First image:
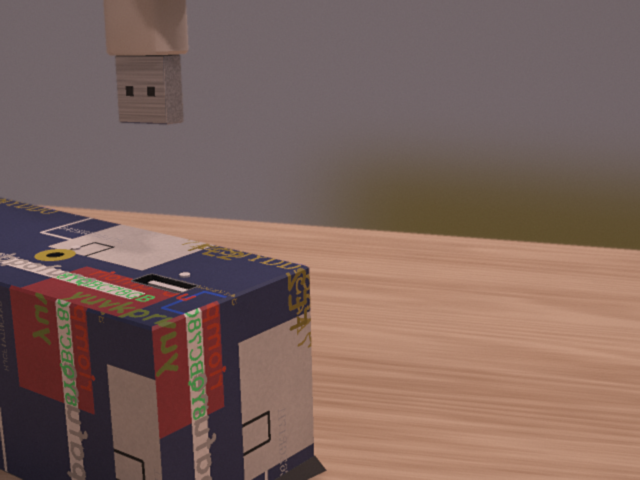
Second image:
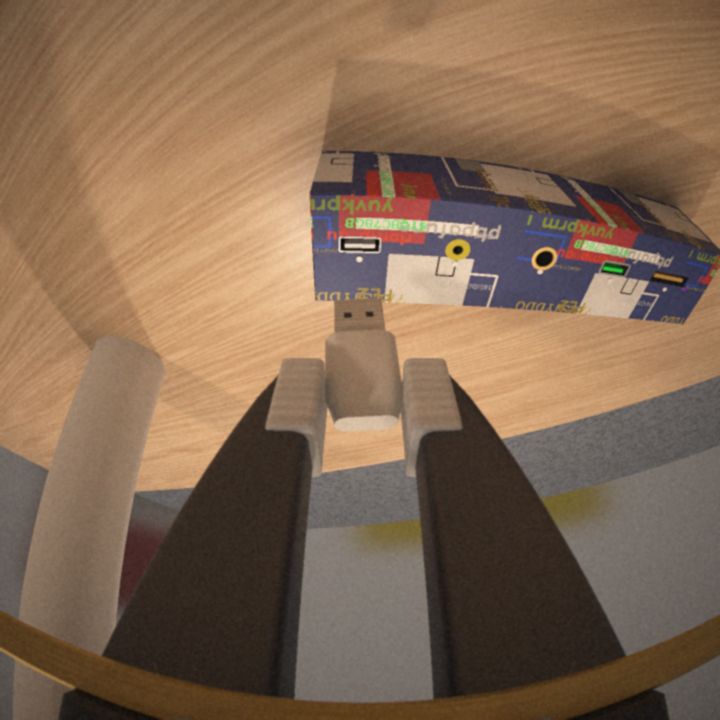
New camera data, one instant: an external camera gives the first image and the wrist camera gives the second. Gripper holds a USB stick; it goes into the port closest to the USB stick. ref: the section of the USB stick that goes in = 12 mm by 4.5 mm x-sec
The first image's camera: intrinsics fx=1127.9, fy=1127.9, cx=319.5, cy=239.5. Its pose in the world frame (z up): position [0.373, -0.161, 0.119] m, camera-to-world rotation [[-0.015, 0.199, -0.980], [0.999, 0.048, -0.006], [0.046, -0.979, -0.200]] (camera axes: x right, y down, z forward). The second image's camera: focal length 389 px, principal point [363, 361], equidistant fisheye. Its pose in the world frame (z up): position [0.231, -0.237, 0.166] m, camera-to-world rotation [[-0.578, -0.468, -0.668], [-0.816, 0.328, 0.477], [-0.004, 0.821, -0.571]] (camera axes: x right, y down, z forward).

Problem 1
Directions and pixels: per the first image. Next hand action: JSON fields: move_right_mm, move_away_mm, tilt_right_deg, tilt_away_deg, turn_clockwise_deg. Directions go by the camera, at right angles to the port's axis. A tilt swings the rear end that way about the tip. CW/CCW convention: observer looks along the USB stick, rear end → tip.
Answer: {"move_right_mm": 0.6, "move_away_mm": 1.0, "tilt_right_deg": 0, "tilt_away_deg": -6, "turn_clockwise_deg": 2}

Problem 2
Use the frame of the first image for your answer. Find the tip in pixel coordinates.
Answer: [151, 122]

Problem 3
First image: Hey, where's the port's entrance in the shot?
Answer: [164, 283]

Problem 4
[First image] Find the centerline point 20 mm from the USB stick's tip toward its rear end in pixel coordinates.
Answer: [144, 8]

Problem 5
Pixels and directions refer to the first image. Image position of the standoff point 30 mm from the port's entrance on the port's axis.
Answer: [154, 125]

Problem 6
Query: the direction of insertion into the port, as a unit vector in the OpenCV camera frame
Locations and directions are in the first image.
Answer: [0.02, 0.96, 0.28]

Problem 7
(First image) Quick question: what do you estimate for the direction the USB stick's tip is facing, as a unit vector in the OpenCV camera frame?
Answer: [0.03, 0.98, 0.19]

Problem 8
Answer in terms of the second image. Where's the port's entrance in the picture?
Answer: [359, 244]

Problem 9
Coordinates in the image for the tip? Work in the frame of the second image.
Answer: [357, 304]

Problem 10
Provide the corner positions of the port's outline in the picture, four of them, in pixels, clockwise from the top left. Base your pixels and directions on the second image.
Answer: [339, 237], [380, 238], [379, 252], [339, 251]

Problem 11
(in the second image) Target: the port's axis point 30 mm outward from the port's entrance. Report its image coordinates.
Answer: [358, 306]

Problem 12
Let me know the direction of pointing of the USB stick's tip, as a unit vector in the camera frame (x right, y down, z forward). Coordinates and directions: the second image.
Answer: [-0.06, -0.80, 0.60]

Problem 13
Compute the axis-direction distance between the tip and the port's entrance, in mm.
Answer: 31 mm

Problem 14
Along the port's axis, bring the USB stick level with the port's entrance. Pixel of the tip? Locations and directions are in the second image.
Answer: [358, 241]

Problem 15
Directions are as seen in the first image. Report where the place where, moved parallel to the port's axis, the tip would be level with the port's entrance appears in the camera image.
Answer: [161, 285]
